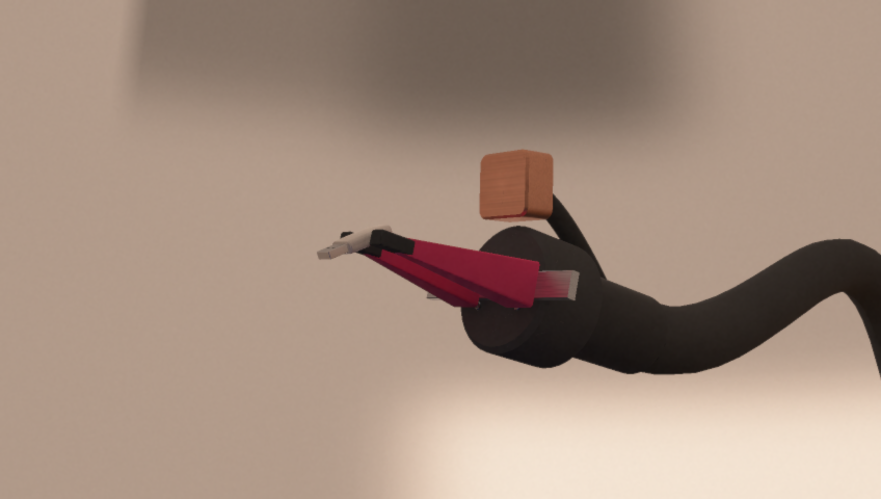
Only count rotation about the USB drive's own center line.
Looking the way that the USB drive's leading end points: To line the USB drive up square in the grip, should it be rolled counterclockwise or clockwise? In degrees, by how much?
0 deg
